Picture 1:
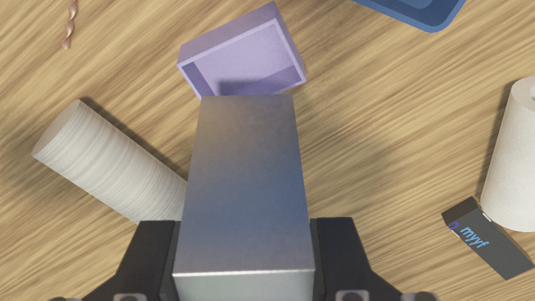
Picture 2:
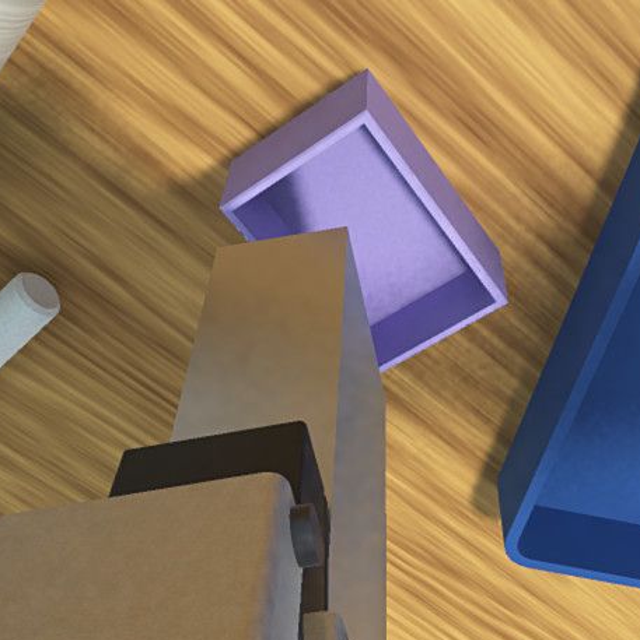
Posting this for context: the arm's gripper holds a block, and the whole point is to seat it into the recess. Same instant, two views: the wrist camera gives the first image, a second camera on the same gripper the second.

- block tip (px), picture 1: (248, 117)
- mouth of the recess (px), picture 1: (242, 73)
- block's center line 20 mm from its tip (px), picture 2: (297, 403)
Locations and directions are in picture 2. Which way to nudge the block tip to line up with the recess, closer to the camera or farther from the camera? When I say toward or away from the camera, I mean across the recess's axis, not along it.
closer
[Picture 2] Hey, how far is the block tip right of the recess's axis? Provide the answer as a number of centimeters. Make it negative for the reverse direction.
-0.93
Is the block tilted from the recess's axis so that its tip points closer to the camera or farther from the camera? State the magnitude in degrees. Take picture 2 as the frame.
0 deg
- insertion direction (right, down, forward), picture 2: [0.04, -0.61, 0.79]
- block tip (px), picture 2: (305, 326)
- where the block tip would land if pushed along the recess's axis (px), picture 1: (248, 95)
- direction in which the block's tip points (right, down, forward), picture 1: [-0.03, -0.63, 0.78]
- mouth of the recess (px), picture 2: (367, 257)
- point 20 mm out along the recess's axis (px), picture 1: (241, 101)
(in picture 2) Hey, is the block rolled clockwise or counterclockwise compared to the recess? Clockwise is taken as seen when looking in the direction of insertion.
clockwise
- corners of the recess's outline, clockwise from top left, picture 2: (231, 211), (364, 123), (496, 301), (369, 372)
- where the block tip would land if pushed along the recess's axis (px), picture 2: (310, 276)
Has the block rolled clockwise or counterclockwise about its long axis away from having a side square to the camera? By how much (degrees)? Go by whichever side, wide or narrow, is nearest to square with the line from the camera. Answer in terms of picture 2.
counterclockwise, 17 deg
